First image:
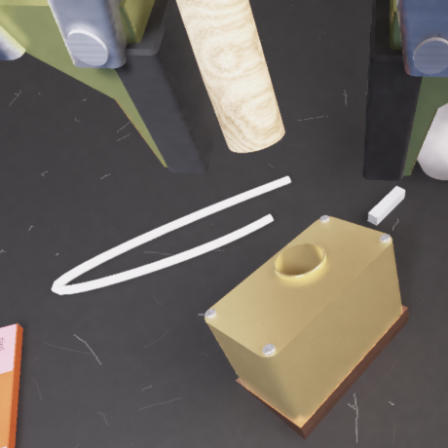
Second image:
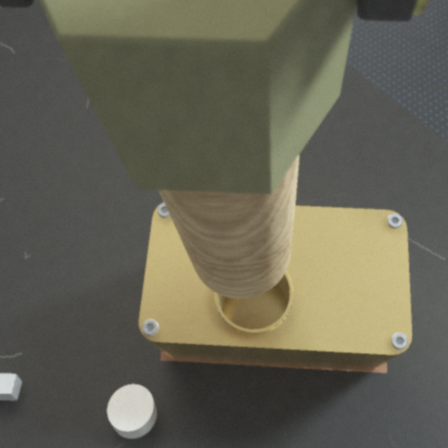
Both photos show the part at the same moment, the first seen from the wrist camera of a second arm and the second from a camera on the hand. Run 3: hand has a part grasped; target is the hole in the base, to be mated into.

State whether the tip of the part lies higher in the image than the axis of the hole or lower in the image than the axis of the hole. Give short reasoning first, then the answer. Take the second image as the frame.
Tip at [240, 248], hole at [253, 292]
Gap along the axis ≈ 79.3 mm
Pushed straight in, it lands at [249, 302]
Its miss has a component of 10.2 px toward the bottom of the picture
Scale that way ≈ 2.35 px/mm
Offset = 10.2 / 2.35 = 4.3 mm
Answer: lower
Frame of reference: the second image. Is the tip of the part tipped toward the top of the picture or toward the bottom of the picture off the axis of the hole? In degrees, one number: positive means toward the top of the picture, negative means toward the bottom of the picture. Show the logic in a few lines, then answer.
Tip at [240, 248]
50 mm back along its center line: [229, 183]
If it were straight, that would be at [231, 185]
The difference has a component of 2.0 px toward the top of the picture
At about 4.04 px/mm, that's 2.0 / 4.04 = 0.5 mm
Its back end leans asin(0.5 / 50) = 1° that way, so its tip points toward the bottom of the picture
Answer: -1
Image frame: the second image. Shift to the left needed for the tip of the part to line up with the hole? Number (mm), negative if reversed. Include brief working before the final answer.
Tip at [240, 248], hole at [253, 292]
Gap along the axis ≈ 79.3 mm
Pushed straight in, it lands at [249, 302]
Its miss has a component of 4.4 px to the left
Scale that way ≈ 2.35 px/mm
Offset = 4.4 / 2.35 = 1.9 mm
Answer: -1.9
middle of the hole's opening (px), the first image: [299, 258]
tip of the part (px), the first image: [256, 138]
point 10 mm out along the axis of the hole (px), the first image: [294, 246]
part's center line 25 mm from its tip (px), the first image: [240, 89]
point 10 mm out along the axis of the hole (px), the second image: [253, 287]
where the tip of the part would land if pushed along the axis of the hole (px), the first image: [296, 255]
